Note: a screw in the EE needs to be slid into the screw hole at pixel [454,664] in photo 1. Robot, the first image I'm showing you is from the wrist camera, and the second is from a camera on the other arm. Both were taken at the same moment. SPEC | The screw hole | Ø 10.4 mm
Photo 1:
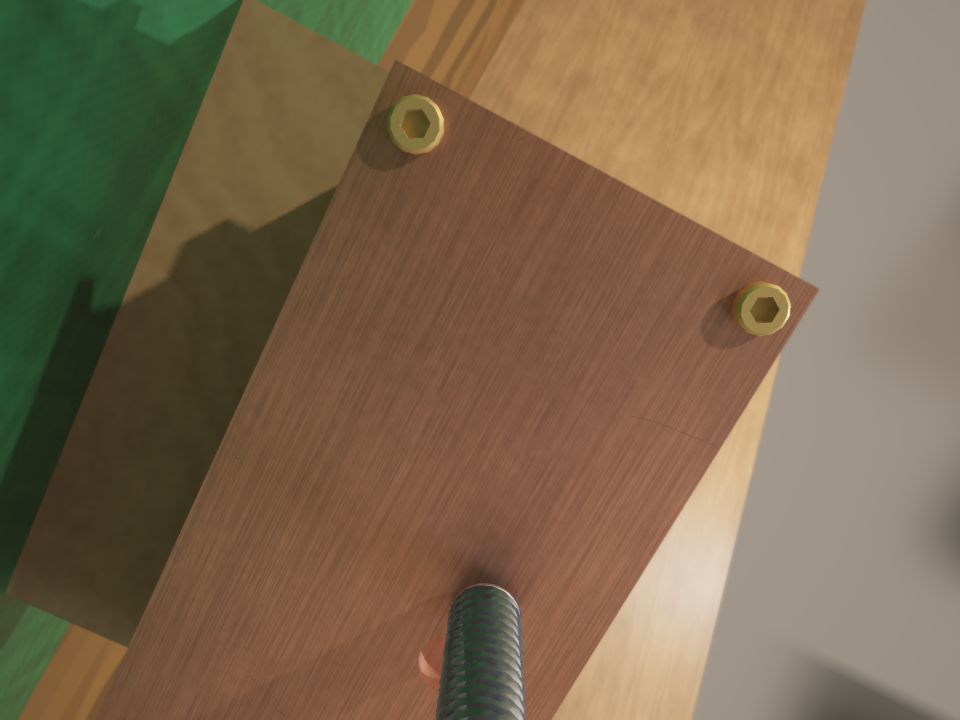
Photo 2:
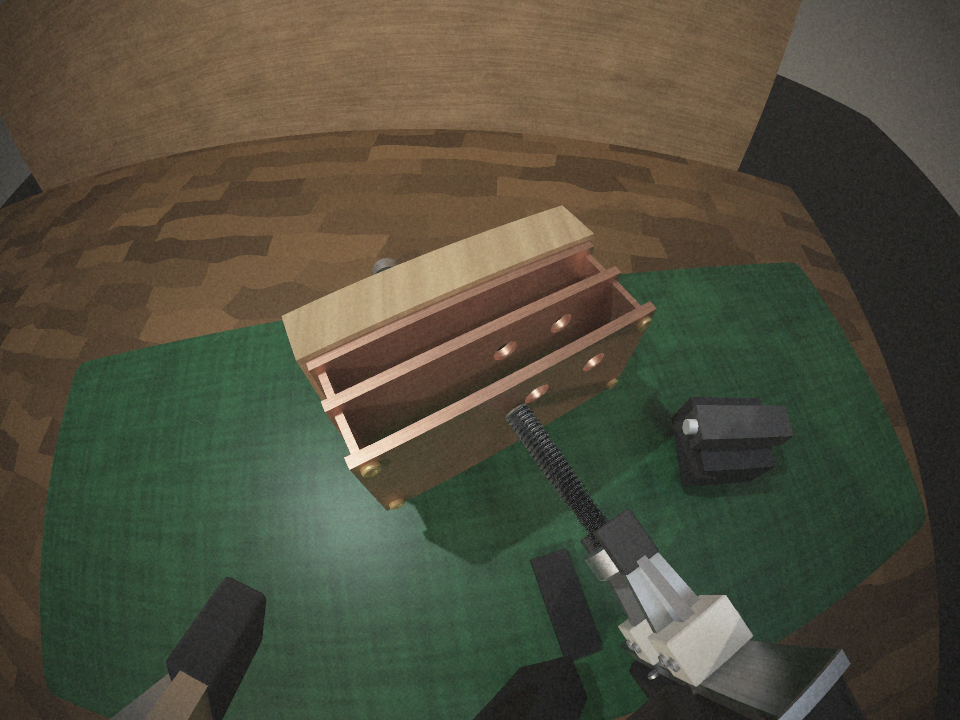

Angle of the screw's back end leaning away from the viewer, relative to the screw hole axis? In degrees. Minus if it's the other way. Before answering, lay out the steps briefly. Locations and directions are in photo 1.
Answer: If it were straight, the screw would be seen about 33° from end-on
It's seen about 33° from end-on
Its back end leans 33 - 33 = 0°
=> 0
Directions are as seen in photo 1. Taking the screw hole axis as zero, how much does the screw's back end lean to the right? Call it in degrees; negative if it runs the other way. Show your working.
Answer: Tip at [484, 613]
10 mm back along its center line: [483, 661]
If it were straight, that would be at [484, 661]
The difference has a component of 1.6 px to the left
At about 8.19 px/mm, that's 1.6 / 8.19 = 0.2 mm
Its back end leans asin(0.2 / 10) = 1° that way, so its tip points to the right
=> -1
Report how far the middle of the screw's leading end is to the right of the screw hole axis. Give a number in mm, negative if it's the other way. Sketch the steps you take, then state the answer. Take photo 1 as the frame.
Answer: Tip at [484, 613], screw hole at [454, 664]
Gap along the axis ≈ 1.9 mm
Pushed straight in, it lands at [484, 606]
Its miss has a component of 27.9 px to the right
Scale that way ≈ 7.12 px/mm
Offset = 27.9 / 7.12 = 3.9 mm
=> 3.9
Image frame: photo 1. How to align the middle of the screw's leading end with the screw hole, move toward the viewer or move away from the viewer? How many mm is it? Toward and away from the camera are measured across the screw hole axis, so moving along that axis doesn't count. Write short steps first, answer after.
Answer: Photo 1: tip at [484, 613], screw hole at [454, 664]
Photo 2: tip at [516, 411], screw hole at [536, 394]
Let g be the gap along the axis, d the offset away from photo 1's camera, and s the offset to the right in photo 1
s ≈ 3.9 mm
In photo 1 it looks -6.5 mm out along the axis: 0.59 g + 0.8 d - 0.02 s = -6.5
In photo 2 it looks 0.6 mm out along the axis: 0.95 g - 0.01 d - 0.32 s = 0.6
Solving: g = 1.8 mm, d = -9.4 mm
=> away, 9.4 mm
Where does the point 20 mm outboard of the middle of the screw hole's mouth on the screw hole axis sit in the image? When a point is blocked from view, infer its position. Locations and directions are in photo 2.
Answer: [568, 438]
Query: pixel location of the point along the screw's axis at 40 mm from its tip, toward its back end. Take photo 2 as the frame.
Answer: [582, 505]
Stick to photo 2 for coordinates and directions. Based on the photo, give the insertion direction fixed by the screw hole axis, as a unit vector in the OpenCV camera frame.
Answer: [-0.51, -0.73, 0.46]
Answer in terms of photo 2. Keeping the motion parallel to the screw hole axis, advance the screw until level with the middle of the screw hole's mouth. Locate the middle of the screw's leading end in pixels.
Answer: [513, 407]
